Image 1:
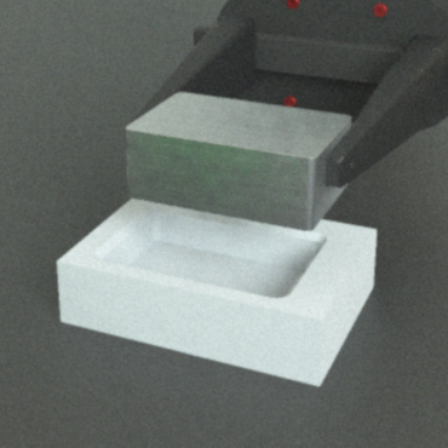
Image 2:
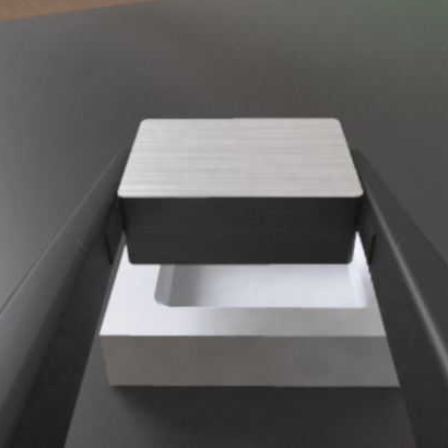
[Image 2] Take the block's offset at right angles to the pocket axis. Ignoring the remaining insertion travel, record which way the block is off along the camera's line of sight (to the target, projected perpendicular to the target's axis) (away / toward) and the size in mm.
Toward, 4.9 mm

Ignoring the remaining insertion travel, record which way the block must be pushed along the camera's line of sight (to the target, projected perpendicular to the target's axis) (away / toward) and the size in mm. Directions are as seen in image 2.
Away, 4.9 mm

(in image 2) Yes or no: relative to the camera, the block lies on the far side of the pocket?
No

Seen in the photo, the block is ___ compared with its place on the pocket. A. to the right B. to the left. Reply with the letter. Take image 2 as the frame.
B
